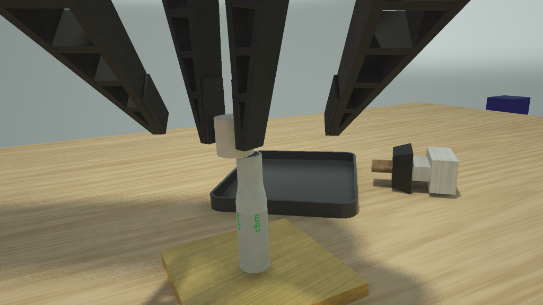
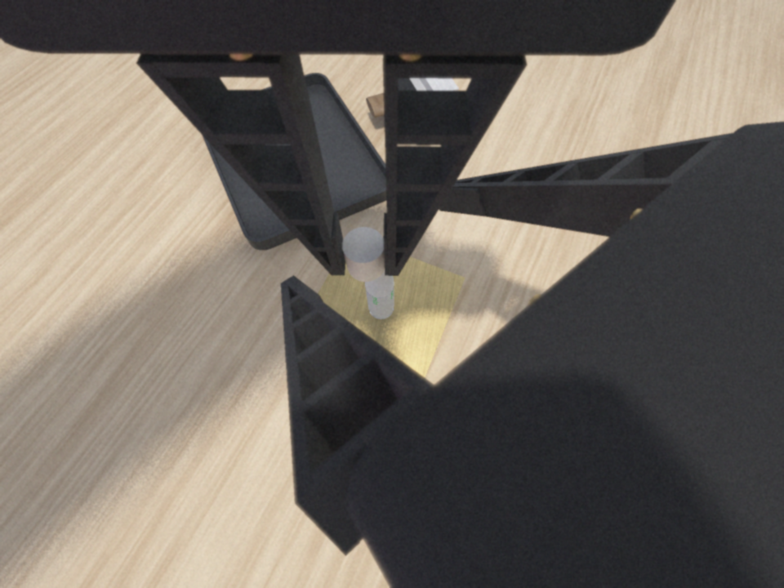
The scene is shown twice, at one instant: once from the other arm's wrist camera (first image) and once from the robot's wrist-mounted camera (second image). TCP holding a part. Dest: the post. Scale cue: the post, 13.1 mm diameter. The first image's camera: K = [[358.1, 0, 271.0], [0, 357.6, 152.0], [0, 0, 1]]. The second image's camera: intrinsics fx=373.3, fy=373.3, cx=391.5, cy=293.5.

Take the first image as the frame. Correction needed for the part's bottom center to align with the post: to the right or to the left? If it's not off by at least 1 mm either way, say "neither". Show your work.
Bottom at (235,153), post at (248,153)
Gap along the axis ≈ 0.3 mm
Pushed straight on, it lands at (235,154)
Its miss has a component of 13.1 px to the left
Scale that way ≈ 1.97 px/mm
Offset = 13.1 / 1.97 = 6.6 mm
Answer: Right
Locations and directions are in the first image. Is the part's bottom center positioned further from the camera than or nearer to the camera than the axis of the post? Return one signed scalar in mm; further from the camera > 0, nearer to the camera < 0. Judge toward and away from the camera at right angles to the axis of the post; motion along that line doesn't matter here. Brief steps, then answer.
The first image: bottom at (235,153), post at (248,153)
The second image: bottom at (366,264), post at (377,258)
Let g be the gap along the axis, d the offset away from the first image's camera, and s the offset to the right in the first image
s ≈ -6.7 mm
In the first image it looks 0.5 mm out along the axis: 0.97 g + 0.26 d = 0.5
In the second image it looks -5.8 mm across the axis (right is positive): -0.65 d + 0.76 s = -5.8
Solving: g = 0.2 mm, d = 1.1 mm
Answer: 1.1
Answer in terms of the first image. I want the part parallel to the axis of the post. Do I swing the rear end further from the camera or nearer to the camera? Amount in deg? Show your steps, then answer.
If it were straight, the part would be seen about 75° from end-on
It's seen about 75° from end-on
Its rear end leans 75 - 75 = 0°
Answer: 0°
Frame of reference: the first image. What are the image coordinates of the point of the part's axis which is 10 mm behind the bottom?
(234,134)
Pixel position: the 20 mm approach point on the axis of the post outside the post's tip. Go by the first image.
(246,114)
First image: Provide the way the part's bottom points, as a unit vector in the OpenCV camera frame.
[0.05, 0.97, 0.26]
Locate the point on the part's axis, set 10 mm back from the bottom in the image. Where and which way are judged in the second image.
(364,254)
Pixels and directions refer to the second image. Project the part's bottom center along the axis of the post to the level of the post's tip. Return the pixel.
(366,265)
